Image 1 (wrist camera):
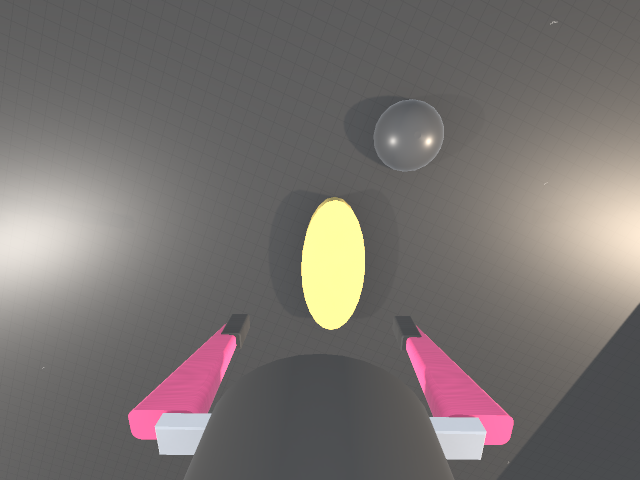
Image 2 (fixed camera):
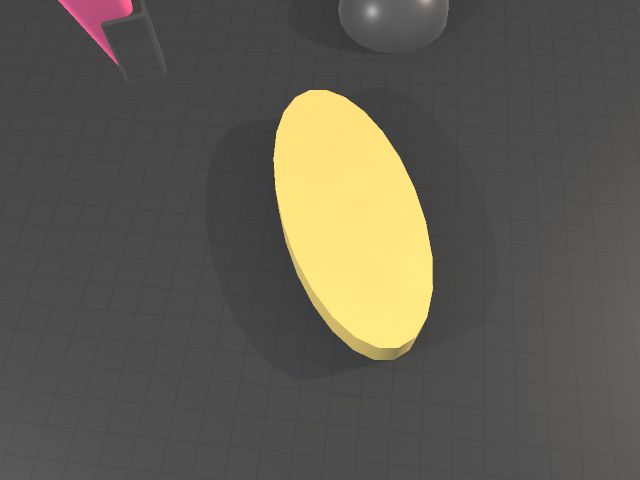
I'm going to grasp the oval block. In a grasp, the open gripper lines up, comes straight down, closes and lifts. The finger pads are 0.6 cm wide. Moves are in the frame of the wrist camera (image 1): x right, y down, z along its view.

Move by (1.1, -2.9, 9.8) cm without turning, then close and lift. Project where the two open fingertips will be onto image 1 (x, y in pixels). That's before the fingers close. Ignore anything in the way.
(289, 256) and (378, 257)

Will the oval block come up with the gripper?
Yes.
